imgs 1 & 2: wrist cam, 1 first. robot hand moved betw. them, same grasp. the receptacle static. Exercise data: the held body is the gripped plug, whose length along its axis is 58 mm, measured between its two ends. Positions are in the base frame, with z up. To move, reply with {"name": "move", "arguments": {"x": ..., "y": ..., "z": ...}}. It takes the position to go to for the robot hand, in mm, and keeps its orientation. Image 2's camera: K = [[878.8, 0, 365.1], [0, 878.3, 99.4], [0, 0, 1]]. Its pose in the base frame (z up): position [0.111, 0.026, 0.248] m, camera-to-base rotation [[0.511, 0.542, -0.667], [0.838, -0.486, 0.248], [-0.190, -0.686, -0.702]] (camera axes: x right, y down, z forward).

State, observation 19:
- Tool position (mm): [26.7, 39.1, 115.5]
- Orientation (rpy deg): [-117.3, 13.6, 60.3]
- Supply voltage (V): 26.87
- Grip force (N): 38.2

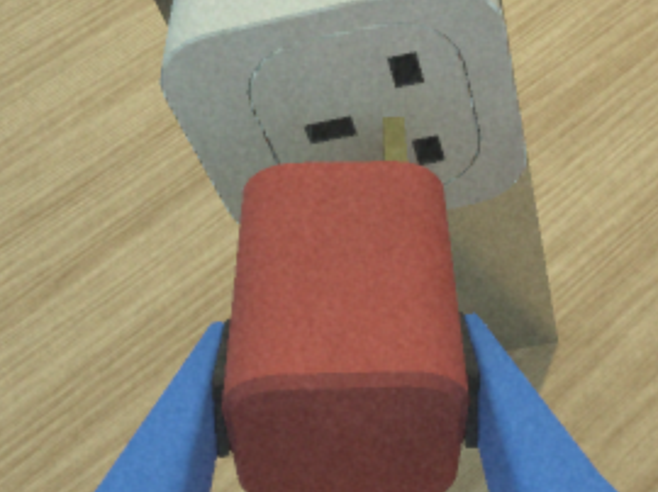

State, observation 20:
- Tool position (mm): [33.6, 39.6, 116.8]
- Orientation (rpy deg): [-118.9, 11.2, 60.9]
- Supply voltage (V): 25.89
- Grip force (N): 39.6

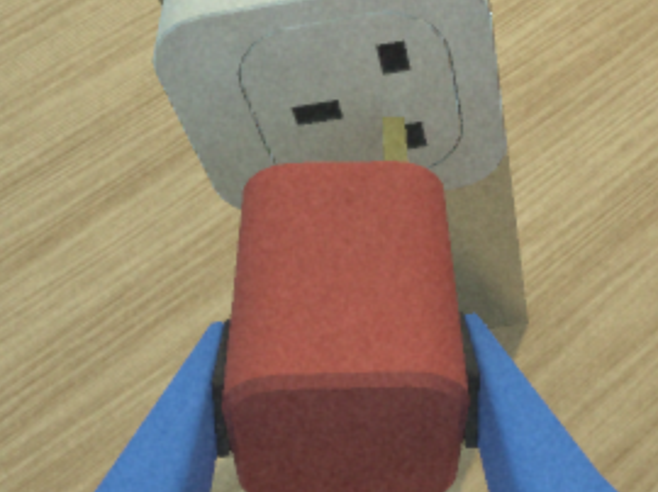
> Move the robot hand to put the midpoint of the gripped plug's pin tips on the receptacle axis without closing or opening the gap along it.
{"name": "move", "arguments": {"x": 35.8, "y": 43.5, "z": 126.9}}
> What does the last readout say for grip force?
39.6 N
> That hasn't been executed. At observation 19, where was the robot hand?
[26.7, 39.1, 115.5]
